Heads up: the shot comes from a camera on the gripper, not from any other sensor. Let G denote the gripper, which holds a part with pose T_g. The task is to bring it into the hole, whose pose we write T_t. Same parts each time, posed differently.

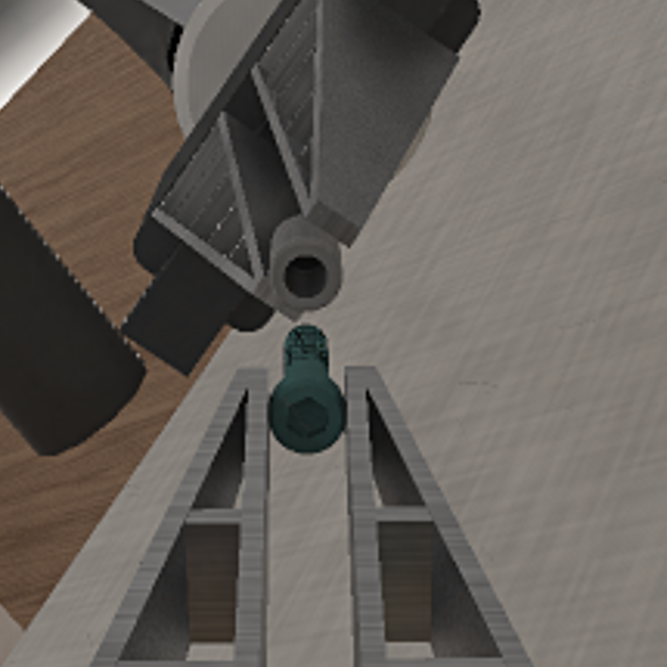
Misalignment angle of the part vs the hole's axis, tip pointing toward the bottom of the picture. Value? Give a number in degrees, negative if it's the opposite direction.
0
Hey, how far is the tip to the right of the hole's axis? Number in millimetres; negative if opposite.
0.0
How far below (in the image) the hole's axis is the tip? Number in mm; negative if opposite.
0.1
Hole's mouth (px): [305, 276]
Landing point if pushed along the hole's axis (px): [305, 278]

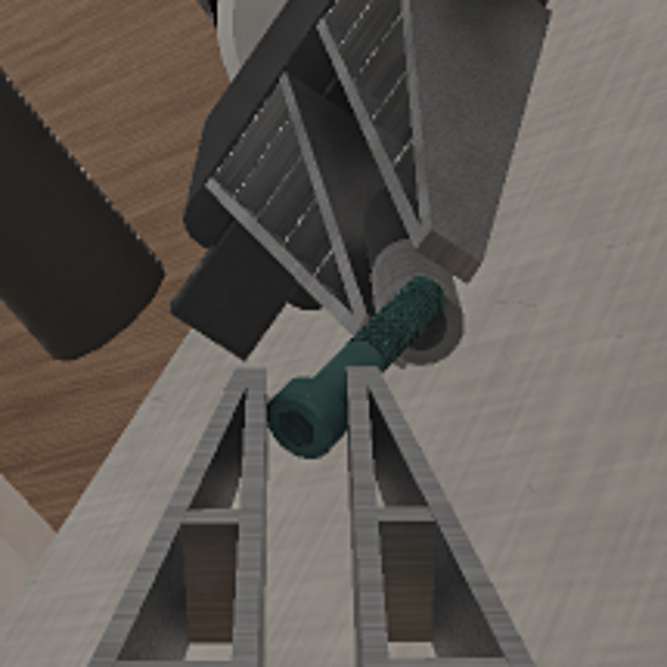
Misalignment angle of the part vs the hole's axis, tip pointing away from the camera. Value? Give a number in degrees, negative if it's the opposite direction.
-8
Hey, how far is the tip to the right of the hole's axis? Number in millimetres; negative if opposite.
1.1
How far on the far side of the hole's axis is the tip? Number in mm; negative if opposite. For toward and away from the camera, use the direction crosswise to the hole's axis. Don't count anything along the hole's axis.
-3.1
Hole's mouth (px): [421, 325]
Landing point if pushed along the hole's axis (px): [425, 290]

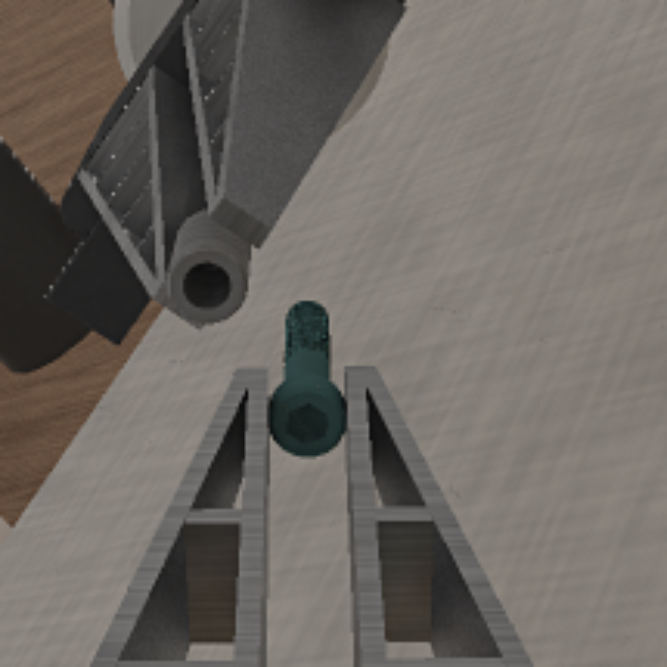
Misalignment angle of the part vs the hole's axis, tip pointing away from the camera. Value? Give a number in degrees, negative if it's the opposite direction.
-4
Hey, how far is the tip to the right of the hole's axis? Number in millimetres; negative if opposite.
9.6
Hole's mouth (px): [206, 285]
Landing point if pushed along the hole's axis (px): [307, 290]

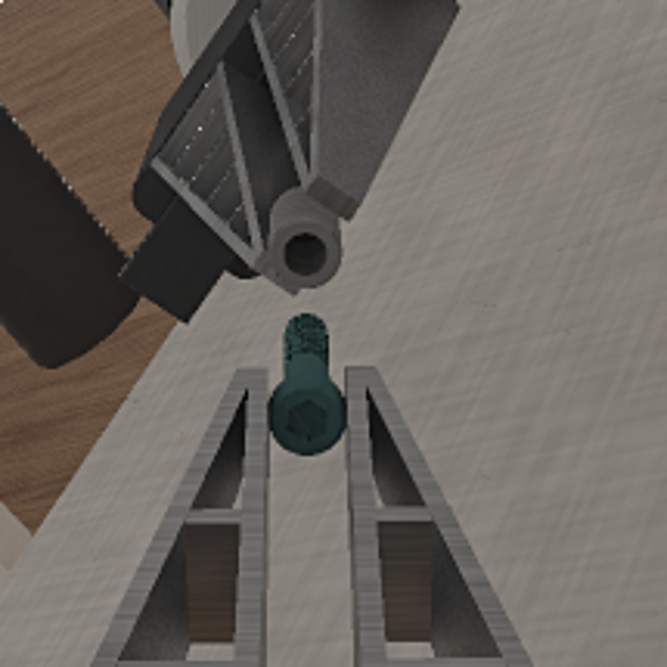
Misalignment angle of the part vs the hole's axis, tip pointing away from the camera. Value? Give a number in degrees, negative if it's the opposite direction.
0
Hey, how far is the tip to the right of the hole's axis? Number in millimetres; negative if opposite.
0.0
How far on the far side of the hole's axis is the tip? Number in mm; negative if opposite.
0.0
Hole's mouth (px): [305, 254]
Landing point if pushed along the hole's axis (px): [305, 254]

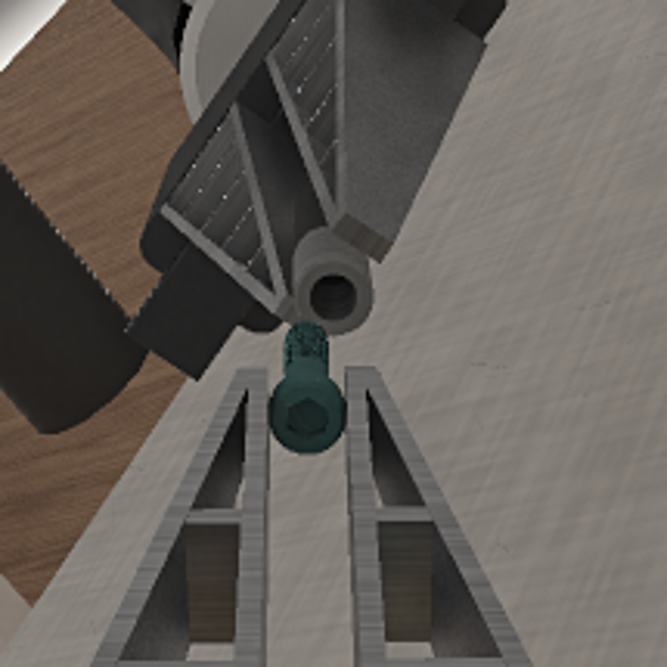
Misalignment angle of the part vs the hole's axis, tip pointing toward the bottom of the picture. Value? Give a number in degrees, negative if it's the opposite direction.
0
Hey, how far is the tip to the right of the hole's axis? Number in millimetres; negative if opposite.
-2.7
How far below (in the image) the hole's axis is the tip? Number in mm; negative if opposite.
1.3
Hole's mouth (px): [333, 297]
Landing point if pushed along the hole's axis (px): [305, 310]

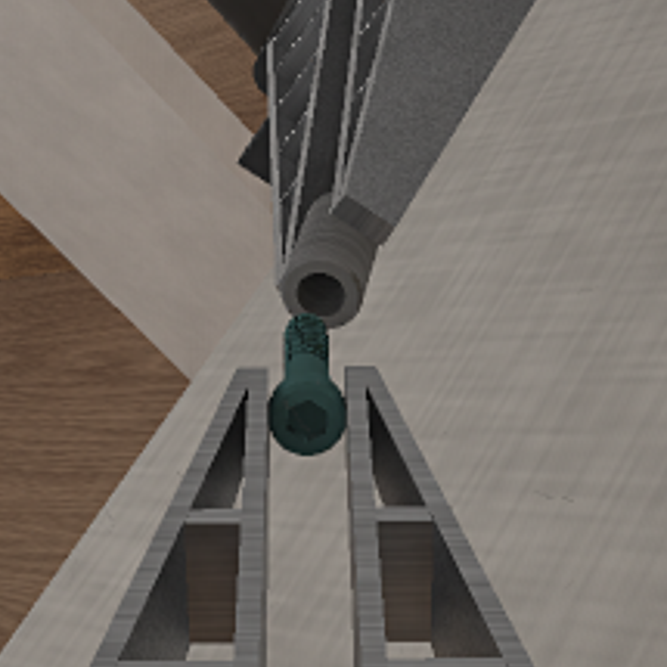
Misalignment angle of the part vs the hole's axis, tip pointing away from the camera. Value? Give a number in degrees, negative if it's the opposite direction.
14
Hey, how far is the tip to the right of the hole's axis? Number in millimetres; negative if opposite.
-0.2
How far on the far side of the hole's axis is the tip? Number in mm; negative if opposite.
1.0
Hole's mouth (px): [320, 294]
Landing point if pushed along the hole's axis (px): [316, 303]
